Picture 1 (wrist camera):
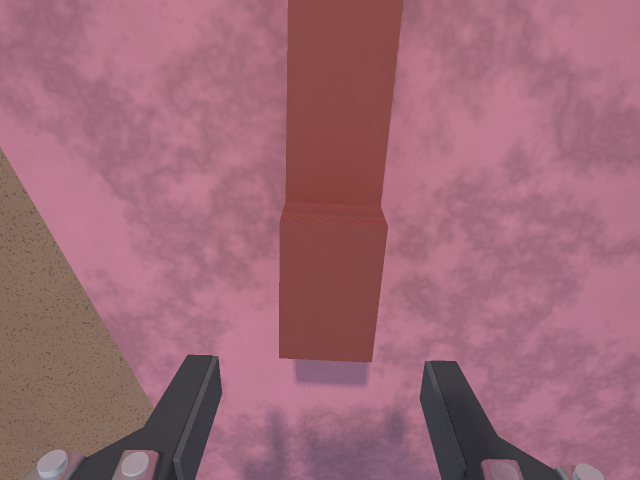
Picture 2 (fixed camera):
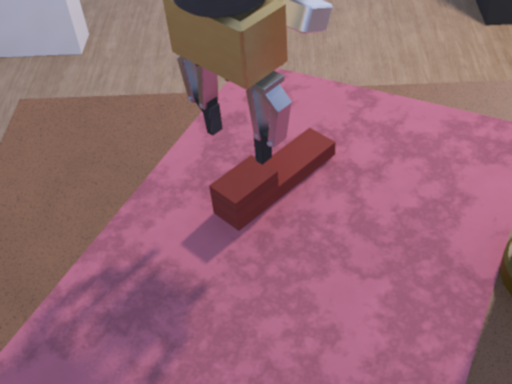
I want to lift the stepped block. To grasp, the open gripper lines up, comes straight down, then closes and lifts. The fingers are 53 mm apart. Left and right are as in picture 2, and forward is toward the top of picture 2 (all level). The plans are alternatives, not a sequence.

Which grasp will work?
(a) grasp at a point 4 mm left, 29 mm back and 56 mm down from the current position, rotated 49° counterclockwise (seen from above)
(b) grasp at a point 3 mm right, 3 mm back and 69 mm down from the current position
(b)

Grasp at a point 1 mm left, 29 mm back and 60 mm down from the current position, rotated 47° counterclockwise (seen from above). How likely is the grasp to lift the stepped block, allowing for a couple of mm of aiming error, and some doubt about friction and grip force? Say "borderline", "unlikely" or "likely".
unlikely

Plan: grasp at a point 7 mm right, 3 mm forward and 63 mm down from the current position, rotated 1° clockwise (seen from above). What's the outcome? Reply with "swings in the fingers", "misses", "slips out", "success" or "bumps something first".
success

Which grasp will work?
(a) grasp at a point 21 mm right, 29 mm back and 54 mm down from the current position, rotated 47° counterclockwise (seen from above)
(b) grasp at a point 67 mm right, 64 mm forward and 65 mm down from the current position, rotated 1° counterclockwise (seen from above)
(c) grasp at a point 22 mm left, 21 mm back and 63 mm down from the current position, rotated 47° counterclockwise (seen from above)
(b)

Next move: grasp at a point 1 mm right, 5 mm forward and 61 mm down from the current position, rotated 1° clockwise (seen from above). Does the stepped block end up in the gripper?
Yes

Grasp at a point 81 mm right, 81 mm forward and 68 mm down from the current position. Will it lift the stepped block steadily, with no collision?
Yes.
